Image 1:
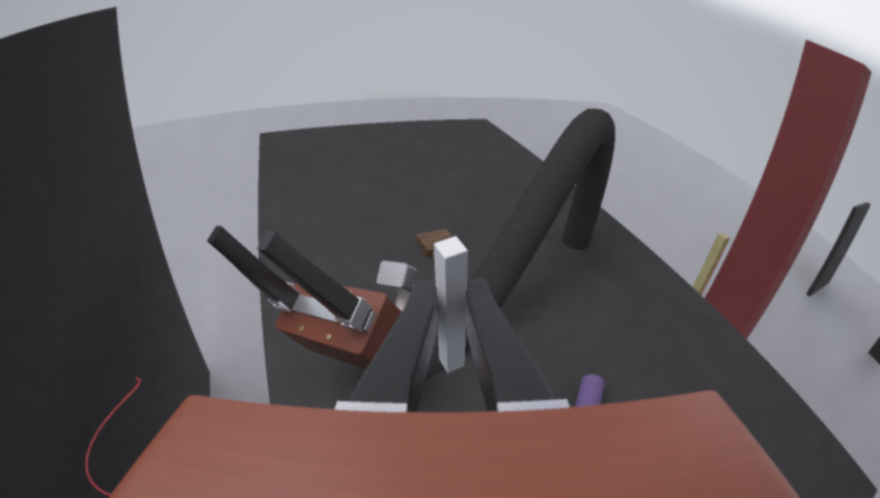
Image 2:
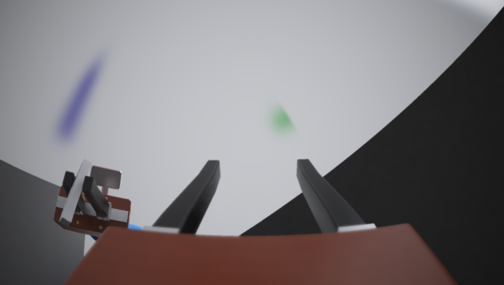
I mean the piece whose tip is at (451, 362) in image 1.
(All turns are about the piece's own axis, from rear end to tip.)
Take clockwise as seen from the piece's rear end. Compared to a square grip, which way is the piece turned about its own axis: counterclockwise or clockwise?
counterclockwise
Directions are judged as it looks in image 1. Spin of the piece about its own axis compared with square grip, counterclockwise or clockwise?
counterclockwise
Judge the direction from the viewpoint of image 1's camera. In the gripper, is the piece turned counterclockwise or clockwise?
counterclockwise
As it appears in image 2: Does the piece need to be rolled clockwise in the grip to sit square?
no
